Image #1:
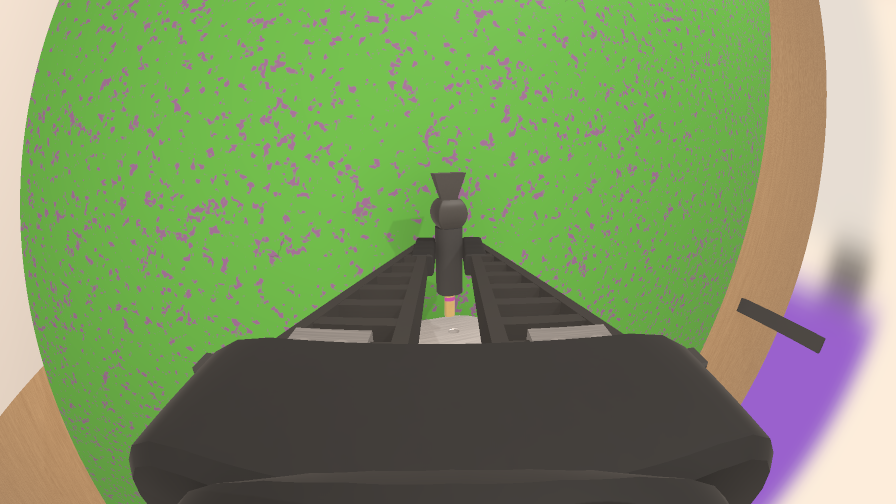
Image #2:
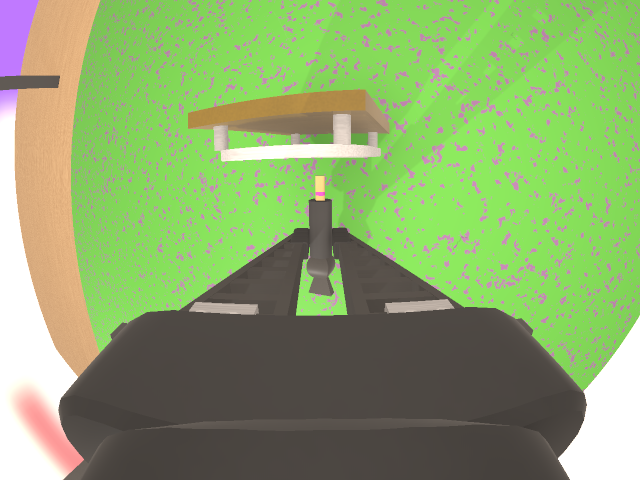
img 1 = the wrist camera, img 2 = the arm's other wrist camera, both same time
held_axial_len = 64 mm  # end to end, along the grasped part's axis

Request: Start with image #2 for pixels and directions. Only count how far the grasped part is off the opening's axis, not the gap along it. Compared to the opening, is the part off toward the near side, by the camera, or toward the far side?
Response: Toward the near side, 2 mm.

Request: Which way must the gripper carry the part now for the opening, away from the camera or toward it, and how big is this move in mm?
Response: Away from the camera, 2 mm.
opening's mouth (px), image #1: (453, 330)
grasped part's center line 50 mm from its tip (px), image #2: (321, 269)
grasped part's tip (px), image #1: (449, 315)

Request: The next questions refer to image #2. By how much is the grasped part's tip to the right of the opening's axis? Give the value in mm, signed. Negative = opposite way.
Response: 2

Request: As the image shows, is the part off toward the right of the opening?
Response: Yes
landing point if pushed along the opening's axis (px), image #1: (449, 333)

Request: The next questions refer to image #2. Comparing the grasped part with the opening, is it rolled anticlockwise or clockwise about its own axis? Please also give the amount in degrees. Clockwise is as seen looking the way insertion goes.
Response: Unclear from this view: somewhere between 25° clockwise and 21° anticlockwise. A closer look or another angle would help.
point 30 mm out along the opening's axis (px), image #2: (316, 214)
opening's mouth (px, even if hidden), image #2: (315, 155)
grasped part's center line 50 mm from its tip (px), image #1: (448, 206)
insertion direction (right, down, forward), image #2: [-0.01, -0.95, -0.30]
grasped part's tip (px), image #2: (319, 175)

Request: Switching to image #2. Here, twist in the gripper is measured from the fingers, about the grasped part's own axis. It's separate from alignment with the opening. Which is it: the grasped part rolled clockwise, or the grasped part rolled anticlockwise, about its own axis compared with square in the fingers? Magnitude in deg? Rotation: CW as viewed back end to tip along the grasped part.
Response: Unclear from this view: probably between 5° anticlockwise and 51° anticlockwise. I'd look again from closer, or from another side.
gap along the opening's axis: 10 mm

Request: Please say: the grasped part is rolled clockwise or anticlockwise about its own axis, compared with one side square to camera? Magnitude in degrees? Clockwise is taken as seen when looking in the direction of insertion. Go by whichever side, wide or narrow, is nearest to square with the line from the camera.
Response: Can't tell exactly from this view: probably between 6° clockwise and 42° anticlockwise. A closer look or another angle would help.
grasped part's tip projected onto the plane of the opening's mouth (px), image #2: (319, 155)
